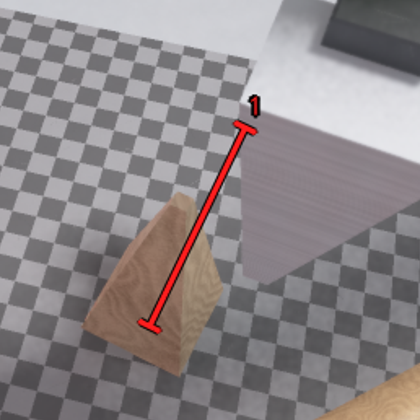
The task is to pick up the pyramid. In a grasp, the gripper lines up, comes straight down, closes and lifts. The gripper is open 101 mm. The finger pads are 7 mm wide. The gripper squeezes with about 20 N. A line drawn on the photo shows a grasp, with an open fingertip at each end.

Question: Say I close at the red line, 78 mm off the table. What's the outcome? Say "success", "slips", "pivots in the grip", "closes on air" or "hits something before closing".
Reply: success
